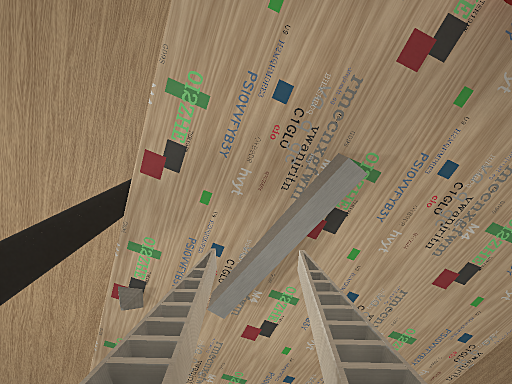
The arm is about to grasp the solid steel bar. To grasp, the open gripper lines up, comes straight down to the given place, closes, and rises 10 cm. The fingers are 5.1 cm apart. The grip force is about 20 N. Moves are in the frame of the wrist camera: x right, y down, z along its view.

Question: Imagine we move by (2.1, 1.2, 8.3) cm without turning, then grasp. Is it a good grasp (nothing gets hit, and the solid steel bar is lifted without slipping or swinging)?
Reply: No
